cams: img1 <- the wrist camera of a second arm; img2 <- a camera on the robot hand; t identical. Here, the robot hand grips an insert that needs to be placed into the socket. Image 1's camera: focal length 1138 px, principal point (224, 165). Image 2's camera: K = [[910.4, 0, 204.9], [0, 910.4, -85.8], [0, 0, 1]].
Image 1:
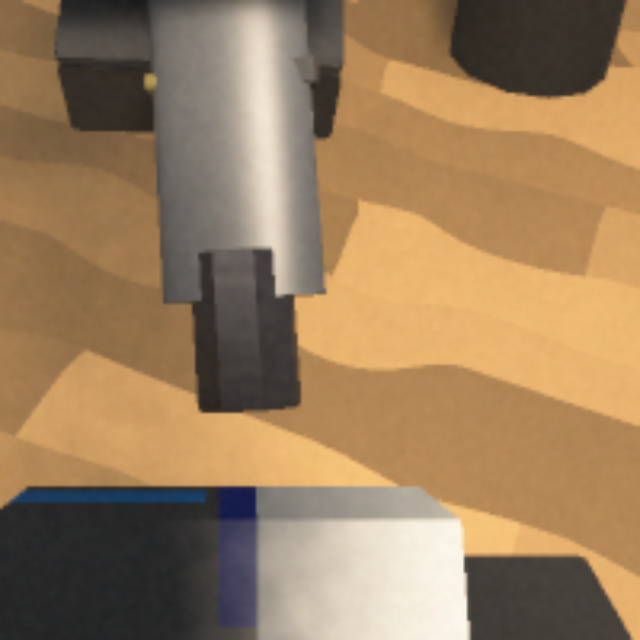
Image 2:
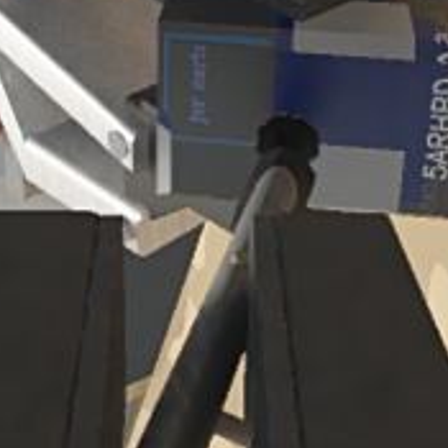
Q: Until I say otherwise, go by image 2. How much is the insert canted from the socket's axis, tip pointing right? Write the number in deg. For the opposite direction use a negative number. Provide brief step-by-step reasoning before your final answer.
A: Tip at (286, 173)
30 mm back along its center line: (199, 383)
If it were straight, that would be at (274, 416)
The difference has a component of 76.7 px left
At about 13.27 px/mm, that's 76.7 / 13.27 = 5.8 mm
Its back end leans asin(5.8 / 30) = 11° that way, so its tip points right
Answer: +11
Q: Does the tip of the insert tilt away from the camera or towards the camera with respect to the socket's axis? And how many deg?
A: 4° away
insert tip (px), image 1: (250, 408)
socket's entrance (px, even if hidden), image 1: (251, 502)
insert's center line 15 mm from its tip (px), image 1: (236, 174)
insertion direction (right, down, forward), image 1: [0.00, 0.94, -0.34]
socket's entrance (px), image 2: (287, 142)
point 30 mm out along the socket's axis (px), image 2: (277, 356)
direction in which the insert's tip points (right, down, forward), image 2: [0.30, -0.27, 0.91]
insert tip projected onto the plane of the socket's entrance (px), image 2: (287, 142)
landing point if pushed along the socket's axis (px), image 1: (251, 502)
